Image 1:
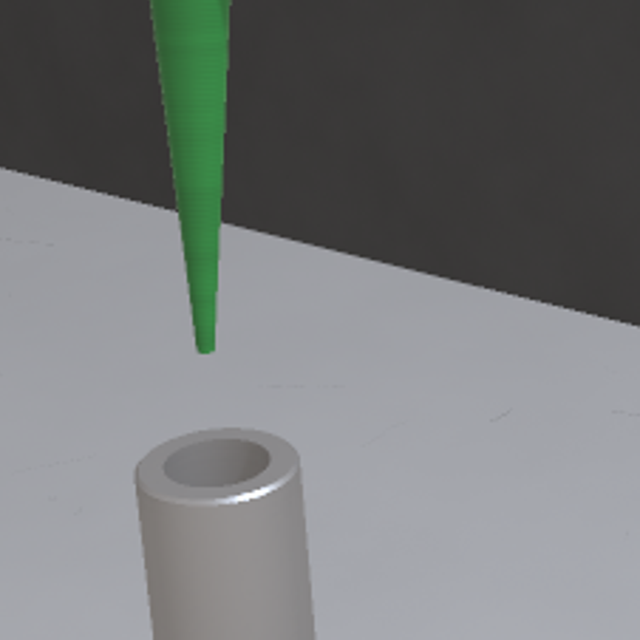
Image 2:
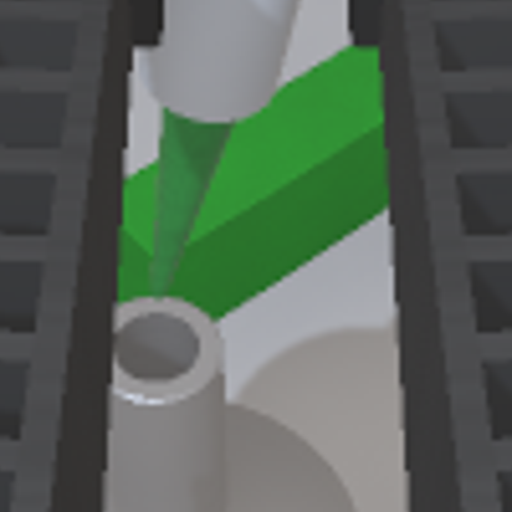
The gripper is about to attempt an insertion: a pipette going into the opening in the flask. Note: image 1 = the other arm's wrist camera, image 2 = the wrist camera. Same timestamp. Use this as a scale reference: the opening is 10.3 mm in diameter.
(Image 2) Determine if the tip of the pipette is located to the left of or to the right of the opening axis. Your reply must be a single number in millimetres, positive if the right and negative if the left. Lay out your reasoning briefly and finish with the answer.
Lower end at [157, 294], opening at [156, 347]
Gap along the axis ≈ 11.3 mm
Pushed straight in, it lands at [162, 345]
Its miss has a component of 6.0 px to the right
Scale that way ≈ 8.47 px/mm
Offset = 6.0 / 8.47 = 0.7 mm
Answer: 0.7

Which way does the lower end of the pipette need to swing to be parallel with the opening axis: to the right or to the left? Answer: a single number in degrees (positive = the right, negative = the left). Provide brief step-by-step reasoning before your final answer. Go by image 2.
Lower end at [157, 294]
30 mm back along its center line: [193, 135]
If it were straight, that would be at [145, 130]
The difference has a component of 47.7 px to the right
At about 9.95 px/mm, that's 47.7 / 9.95 = 4.8 mm
Its tail end leans asin(4.8 / 30) = 9° that way, so its lower end points to the left
Answer: 9

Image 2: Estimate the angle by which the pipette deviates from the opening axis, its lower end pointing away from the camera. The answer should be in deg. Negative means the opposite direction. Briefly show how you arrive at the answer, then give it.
If it were straight, the pipette would be seen about 35° from end-on
It's seen about 34° from end-on
Its tail end leans 35 - 34 = 1° nearer to the camera, so its lower end points further from the camera
Answer: 1

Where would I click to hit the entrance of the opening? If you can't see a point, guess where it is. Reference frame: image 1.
[216, 462]

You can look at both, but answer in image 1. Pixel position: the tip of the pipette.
[205, 351]

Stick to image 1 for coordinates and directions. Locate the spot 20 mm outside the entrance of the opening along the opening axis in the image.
[197, 267]

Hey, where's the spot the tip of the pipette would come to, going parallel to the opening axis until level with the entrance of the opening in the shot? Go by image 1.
[216, 459]

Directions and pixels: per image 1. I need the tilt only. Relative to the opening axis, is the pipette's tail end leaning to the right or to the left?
right

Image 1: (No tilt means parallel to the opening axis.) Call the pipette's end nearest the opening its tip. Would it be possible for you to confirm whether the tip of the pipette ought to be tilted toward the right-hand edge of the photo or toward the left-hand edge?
It ought to be tilted toward the right-hand edge.
